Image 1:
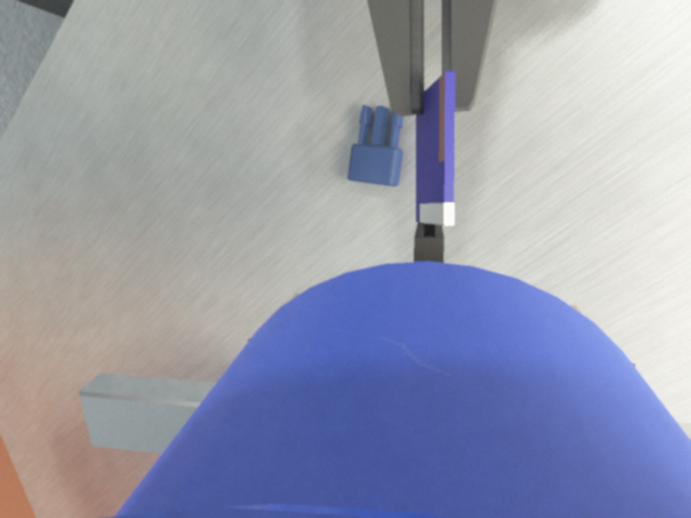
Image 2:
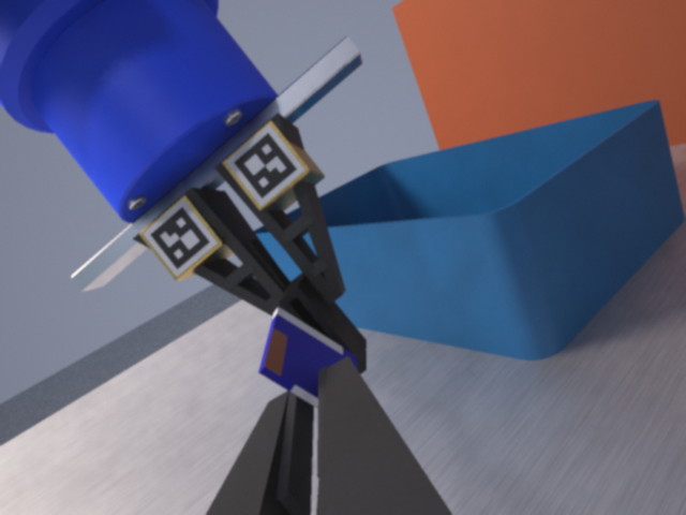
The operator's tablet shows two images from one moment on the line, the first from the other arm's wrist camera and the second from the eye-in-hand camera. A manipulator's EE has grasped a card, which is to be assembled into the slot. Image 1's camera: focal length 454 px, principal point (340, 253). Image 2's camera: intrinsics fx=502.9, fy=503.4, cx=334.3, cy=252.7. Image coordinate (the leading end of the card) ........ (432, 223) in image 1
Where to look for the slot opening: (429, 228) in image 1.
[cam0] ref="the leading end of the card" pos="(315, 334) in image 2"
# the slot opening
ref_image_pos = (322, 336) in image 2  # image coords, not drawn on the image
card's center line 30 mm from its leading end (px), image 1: (433, 94)
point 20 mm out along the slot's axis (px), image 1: (431, 144)
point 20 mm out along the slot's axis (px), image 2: (315, 367)
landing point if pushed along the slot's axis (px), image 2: (316, 332)
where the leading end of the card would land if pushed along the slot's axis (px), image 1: (432, 229)

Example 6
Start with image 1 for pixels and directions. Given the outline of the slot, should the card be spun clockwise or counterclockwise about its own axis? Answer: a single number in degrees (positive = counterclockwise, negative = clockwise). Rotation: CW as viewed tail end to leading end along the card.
-16

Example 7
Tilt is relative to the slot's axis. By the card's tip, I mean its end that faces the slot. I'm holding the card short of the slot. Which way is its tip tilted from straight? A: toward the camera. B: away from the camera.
A

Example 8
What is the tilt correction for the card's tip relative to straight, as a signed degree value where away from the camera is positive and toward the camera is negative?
+6°

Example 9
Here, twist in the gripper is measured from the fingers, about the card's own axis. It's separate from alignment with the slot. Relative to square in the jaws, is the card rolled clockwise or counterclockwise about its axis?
counterclockwise

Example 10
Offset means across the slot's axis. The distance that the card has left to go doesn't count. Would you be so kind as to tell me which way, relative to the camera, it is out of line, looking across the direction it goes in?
Toward the camera

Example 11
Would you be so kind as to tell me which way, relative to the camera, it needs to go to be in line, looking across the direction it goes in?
Away from the camera
